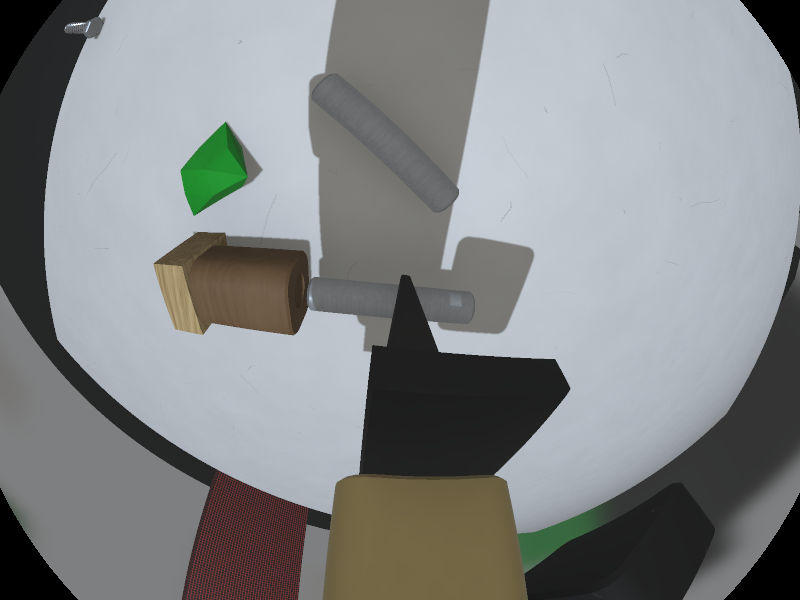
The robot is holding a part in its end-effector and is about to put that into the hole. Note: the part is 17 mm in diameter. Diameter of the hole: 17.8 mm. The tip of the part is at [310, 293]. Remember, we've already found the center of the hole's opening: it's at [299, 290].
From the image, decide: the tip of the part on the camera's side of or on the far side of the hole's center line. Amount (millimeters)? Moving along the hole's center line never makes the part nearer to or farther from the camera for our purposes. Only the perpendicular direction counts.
0 mm
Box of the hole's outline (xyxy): [294, 273, 304, 308]
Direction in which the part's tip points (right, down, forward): [-0.99, -0.09, -0.08]
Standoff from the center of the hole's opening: 6 mm
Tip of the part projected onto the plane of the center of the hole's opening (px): [299, 292]
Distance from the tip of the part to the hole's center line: 1 mm
